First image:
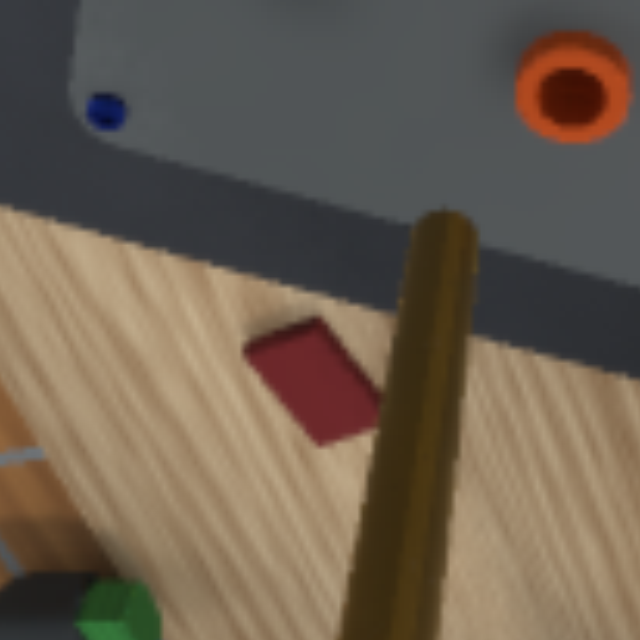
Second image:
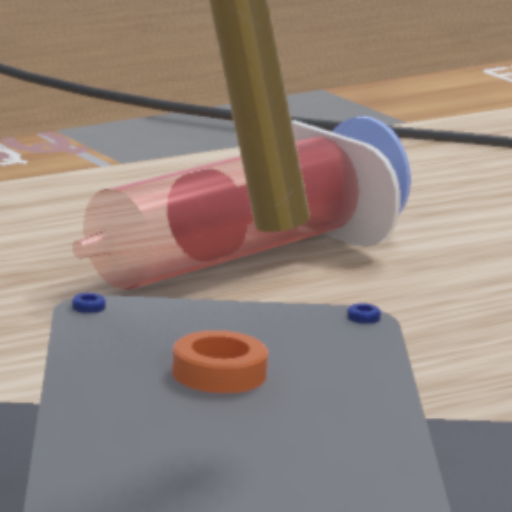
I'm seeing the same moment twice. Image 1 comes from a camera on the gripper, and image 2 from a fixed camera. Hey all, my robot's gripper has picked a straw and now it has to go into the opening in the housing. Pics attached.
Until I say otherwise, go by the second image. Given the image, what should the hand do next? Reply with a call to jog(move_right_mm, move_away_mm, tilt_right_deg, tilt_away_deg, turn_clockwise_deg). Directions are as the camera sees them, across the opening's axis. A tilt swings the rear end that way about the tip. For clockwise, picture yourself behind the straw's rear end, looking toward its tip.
jog(-7.7, 10.4, 14, 0, 0)
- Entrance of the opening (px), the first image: (571, 98)
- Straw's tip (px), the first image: (444, 241)
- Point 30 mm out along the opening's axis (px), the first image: (550, 256)
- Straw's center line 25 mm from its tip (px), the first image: (429, 350)
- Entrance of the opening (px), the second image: (220, 347)
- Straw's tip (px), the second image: (282, 221)
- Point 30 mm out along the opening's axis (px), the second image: (231, 150)
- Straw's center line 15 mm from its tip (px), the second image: (261, 117)
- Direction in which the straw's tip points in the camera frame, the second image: [0.21, 0.92, 0.32]
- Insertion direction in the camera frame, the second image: [-0.03, 0.94, 0.35]
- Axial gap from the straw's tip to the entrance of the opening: 23.3 mm
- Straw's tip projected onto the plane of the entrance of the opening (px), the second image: (272, 378)
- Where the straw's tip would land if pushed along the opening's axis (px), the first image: (470, 121)

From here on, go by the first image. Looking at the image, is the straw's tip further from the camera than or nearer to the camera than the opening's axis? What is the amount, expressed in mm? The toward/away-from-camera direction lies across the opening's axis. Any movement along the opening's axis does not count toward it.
5.8 mm further
